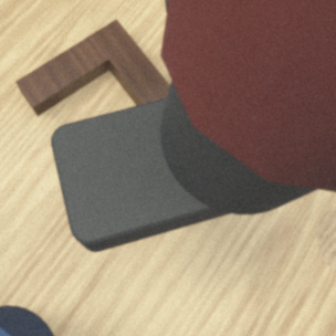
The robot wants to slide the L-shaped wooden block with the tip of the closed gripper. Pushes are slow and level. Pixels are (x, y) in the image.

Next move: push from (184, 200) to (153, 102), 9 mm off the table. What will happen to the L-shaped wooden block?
It slides, and turns counterclockwise by about 15° (seen from above).
